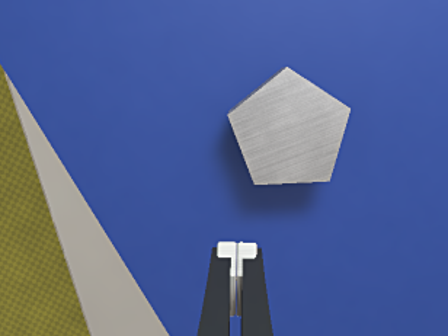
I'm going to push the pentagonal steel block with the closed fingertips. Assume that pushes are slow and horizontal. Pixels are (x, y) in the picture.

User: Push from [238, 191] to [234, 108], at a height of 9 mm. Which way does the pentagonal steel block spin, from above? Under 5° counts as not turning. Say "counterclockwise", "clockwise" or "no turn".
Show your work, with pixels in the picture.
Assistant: In the picture, it goes mostly up.
The center of mass is at [286, 128].
The push's line passes left of the center of mass.
Pushing up, left of the center of mass, turns it clockwise.
Answer: clockwise
